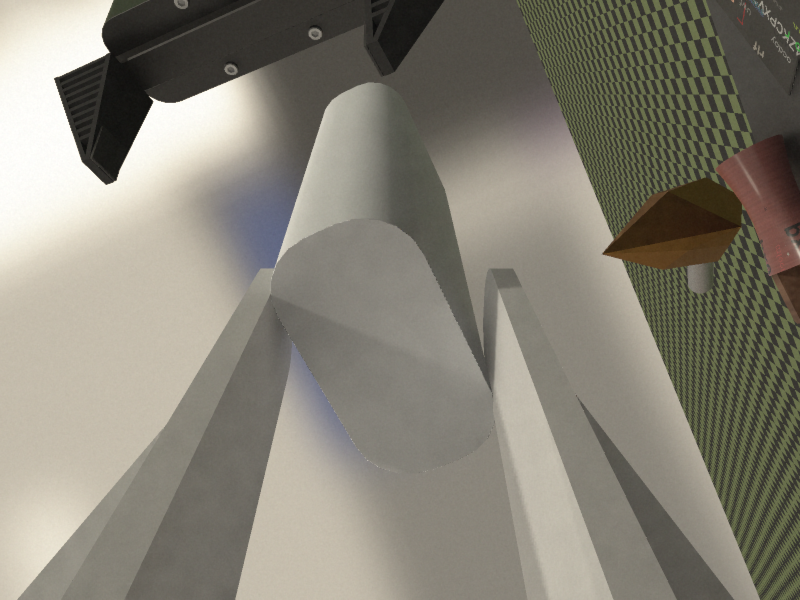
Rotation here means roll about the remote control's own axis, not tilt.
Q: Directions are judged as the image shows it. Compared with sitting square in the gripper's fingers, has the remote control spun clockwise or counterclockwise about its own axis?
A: Counterclockwise

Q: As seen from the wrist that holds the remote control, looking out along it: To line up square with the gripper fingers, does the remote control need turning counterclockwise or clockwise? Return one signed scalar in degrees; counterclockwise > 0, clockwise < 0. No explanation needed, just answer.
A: -25

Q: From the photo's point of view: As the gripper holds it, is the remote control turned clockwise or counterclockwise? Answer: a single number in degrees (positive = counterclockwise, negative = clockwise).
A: 25

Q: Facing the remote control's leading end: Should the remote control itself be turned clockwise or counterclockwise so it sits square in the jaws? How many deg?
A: 25° counterclockwise
